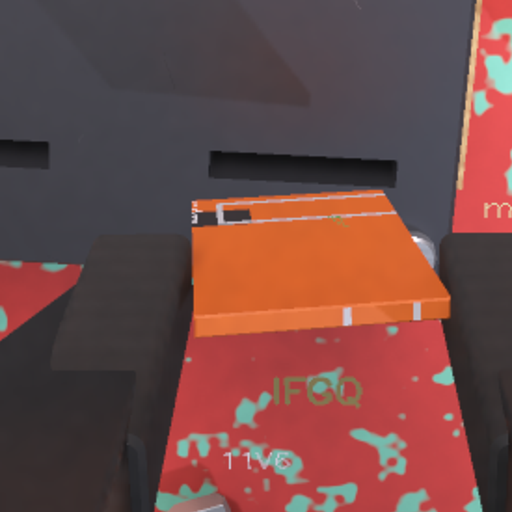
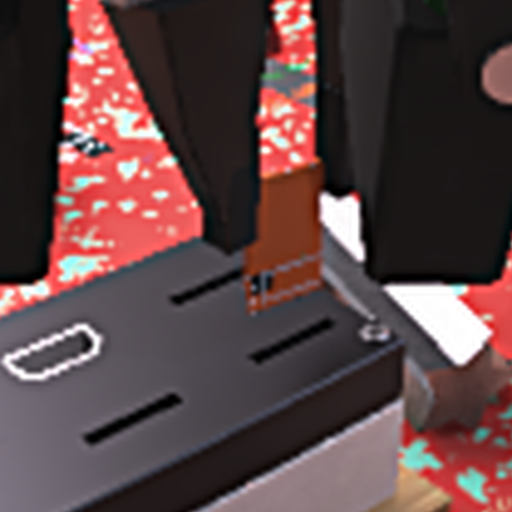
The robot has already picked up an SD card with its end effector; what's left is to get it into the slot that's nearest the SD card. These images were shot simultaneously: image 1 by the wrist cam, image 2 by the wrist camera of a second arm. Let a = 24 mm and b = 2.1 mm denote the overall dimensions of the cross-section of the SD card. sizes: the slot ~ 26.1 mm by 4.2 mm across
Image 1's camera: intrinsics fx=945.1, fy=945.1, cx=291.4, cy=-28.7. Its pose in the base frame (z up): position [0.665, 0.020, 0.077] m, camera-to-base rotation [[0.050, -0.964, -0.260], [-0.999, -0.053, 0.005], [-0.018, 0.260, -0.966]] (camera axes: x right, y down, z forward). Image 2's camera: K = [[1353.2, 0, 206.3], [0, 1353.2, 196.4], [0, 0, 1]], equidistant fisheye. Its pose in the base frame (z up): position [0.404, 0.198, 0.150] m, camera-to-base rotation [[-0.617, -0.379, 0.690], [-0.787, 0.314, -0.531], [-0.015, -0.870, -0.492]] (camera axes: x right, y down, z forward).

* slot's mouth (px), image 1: (302, 169)
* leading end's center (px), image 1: (287, 202)
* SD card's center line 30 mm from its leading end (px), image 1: (321, 308)
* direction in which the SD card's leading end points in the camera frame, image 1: [-0.11, -0.09, 0.99]
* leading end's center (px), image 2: (284, 299)
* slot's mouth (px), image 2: (293, 340)
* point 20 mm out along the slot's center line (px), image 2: (295, 271)
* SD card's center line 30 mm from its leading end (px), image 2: (283, 179)
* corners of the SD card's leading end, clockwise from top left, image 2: (245, 311), (316, 285), (322, 287), (251, 314)
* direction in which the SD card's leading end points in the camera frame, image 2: [0.03, 0.95, 0.30]
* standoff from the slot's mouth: 12 mm
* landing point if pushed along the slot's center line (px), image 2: (284, 340)
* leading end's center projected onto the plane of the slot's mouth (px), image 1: (289, 159)

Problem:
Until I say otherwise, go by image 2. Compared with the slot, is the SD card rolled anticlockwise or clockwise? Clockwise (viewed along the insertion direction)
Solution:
anticlockwise

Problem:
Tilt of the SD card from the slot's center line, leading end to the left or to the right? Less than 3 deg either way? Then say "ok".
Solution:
ok

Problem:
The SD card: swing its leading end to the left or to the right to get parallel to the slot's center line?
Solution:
left

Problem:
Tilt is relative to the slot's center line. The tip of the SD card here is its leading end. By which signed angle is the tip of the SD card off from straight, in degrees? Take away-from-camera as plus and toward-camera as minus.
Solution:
-12.2°

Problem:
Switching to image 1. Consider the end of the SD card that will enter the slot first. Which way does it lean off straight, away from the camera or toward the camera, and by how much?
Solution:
Away from the camera, 10.0°

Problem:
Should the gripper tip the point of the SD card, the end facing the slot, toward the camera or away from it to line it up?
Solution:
Toward the camera
